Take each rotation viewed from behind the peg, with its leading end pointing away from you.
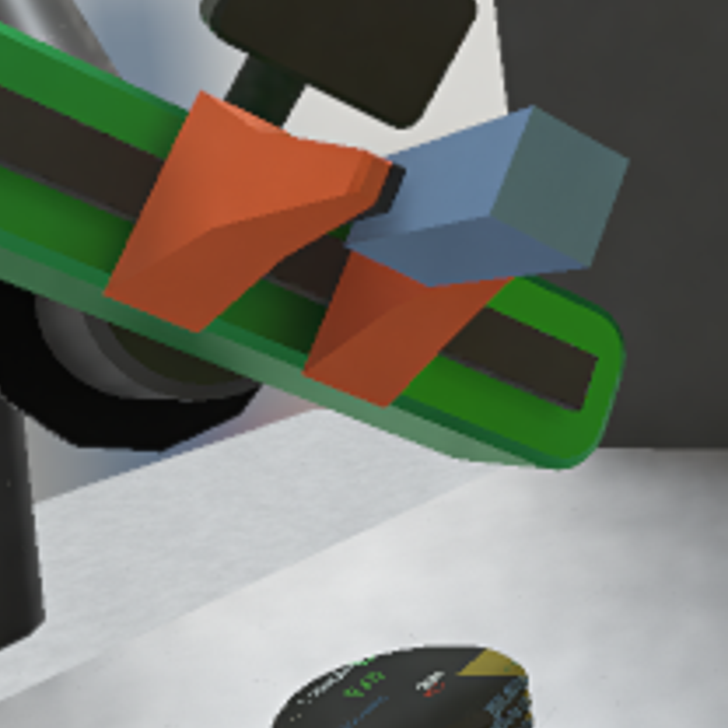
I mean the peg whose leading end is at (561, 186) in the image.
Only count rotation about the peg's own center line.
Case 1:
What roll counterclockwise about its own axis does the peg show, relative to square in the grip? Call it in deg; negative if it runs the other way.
1
